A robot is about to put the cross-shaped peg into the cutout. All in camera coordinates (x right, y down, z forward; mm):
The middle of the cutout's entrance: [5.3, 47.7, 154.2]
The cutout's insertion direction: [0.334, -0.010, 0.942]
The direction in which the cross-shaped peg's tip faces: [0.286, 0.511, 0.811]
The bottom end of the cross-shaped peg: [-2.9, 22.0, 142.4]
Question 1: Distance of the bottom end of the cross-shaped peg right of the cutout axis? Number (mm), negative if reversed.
-4
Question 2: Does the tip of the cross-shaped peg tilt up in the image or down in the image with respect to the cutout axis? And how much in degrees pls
down, 31°
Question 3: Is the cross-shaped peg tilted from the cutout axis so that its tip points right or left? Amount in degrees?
0°
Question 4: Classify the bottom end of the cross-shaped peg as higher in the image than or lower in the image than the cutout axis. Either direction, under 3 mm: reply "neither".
higher
